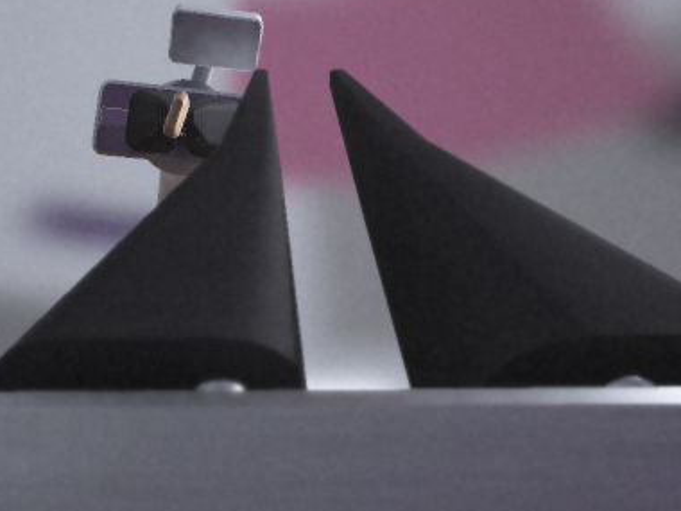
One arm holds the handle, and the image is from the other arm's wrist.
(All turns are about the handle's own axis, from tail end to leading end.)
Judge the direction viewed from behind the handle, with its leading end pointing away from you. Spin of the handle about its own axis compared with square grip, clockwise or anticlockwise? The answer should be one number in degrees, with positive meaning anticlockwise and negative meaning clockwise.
12.6
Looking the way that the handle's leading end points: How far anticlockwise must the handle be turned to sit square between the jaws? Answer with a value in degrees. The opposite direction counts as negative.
-12.6
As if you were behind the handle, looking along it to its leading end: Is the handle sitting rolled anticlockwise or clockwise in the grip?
Anticlockwise
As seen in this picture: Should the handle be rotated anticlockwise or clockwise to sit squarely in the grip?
Anticlockwise
